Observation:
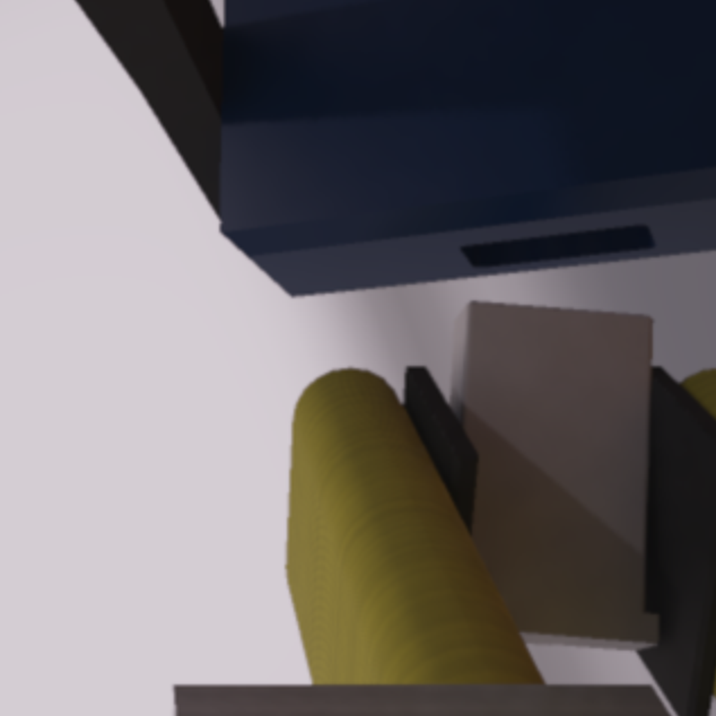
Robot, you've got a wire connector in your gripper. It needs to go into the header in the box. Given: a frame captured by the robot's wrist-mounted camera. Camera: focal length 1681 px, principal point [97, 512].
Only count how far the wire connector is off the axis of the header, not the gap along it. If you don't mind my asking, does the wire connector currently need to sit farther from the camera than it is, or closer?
farther
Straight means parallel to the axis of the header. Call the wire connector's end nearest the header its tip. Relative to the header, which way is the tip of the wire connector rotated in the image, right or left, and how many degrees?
Right, 3 degrees
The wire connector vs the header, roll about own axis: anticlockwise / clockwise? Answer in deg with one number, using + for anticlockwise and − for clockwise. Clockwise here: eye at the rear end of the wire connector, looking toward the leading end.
-25
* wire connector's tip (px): [551, 316]
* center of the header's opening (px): [557, 247]
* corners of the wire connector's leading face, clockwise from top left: [467, 298], [655, 314], [632, 333], [452, 319]
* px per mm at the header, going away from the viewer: 4.6
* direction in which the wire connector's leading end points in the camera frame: [0.09, -0.98, 0.17]
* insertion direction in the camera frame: [0.03, -0.98, 0.19]
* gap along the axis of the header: 6.1 mm
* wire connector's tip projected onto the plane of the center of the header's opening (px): [550, 234]
